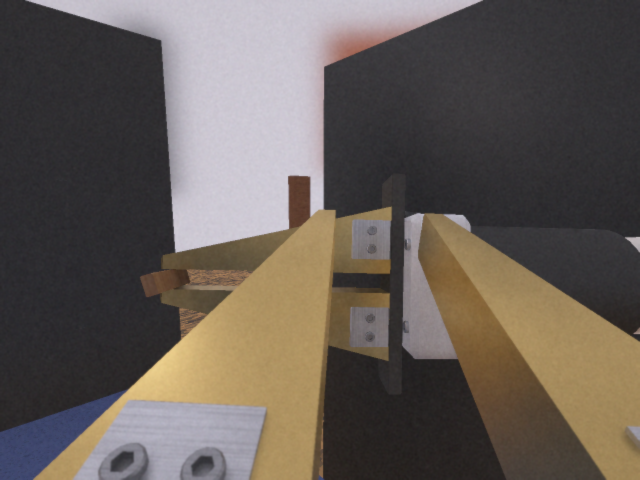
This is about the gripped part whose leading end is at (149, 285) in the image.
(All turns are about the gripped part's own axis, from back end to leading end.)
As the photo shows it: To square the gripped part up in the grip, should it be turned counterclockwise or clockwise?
Clockwise
